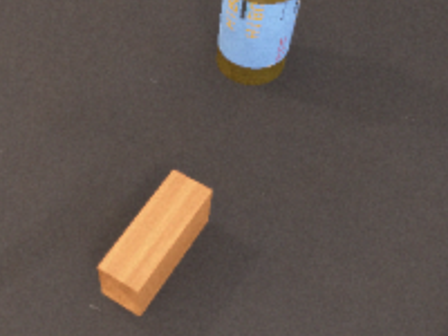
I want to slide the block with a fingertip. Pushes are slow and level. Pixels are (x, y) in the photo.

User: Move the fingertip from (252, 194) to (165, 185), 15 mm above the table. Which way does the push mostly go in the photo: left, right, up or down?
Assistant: left

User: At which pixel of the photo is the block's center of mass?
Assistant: (156, 242)

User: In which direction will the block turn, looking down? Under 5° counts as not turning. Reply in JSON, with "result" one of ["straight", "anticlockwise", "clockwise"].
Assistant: {"result": "anticlockwise"}
